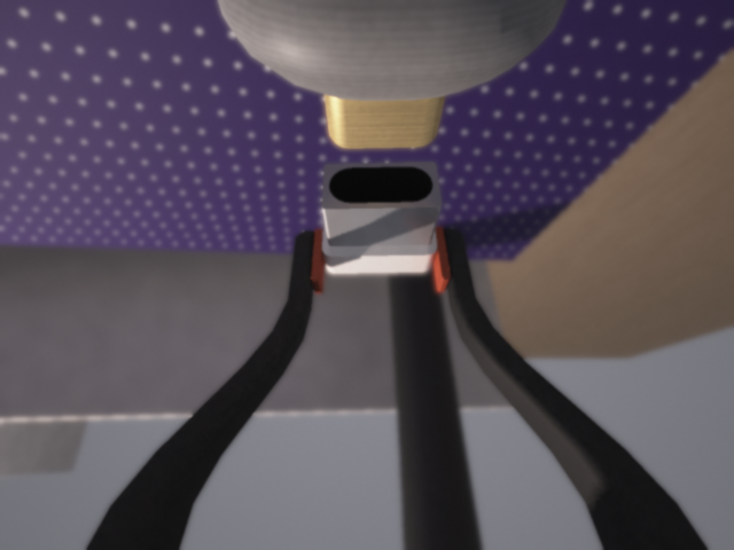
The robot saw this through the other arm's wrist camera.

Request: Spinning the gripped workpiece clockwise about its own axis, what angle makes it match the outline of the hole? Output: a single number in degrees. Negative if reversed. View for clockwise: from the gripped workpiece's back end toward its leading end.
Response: 0

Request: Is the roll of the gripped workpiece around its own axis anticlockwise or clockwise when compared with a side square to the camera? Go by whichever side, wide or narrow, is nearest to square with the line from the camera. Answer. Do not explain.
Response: Anticlockwise

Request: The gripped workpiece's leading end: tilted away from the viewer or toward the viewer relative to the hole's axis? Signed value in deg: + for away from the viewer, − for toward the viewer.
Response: 0
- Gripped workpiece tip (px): (382, 134)
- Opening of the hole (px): (380, 184)
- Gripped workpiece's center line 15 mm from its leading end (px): (387, 32)
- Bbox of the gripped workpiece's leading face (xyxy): [332, 121, 434, 148]
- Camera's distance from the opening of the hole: 6.8 cm
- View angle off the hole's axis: 42 degrees
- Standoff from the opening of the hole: 11.4 mm
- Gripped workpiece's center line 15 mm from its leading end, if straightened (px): (387, 32)
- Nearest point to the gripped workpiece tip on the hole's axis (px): (382, 134)
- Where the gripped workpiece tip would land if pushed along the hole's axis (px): (380, 184)
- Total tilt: 0 degrees
